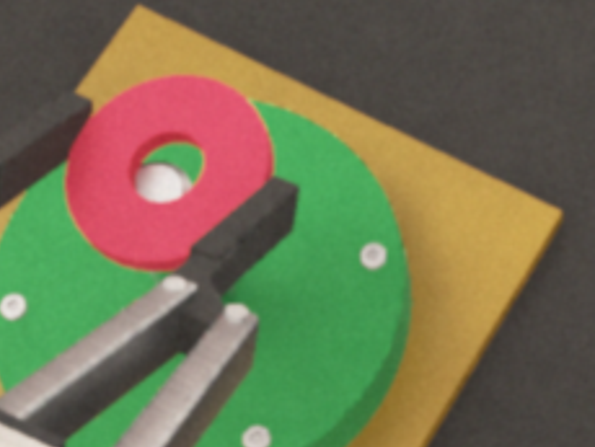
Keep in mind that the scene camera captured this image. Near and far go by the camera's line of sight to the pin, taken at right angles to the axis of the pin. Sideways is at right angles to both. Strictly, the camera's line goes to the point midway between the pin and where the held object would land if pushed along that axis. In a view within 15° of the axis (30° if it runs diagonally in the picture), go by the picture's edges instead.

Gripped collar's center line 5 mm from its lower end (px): (166, 167)
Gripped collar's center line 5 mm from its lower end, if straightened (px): (169, 167)
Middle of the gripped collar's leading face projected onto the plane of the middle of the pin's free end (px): (175, 182)
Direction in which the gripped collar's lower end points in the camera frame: [0.17, 0.53, 0.83]

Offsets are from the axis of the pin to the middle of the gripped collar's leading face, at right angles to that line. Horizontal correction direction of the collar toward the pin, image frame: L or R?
L

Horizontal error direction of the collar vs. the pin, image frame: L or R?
R
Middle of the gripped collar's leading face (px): (173, 177)

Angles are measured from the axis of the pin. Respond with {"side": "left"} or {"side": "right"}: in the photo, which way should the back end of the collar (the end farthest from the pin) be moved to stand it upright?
{"side": "right"}

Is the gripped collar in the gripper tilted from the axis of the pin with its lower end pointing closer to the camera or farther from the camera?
Closer

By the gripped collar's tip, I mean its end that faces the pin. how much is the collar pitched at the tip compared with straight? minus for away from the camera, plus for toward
+4°
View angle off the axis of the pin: 28°
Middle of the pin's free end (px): (152, 191)
